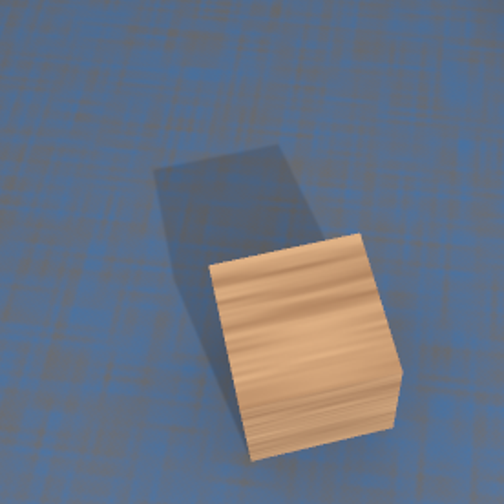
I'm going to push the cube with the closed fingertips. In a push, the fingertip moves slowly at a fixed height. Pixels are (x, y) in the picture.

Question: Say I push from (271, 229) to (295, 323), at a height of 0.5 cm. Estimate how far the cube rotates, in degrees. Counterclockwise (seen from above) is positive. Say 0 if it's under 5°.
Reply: 0
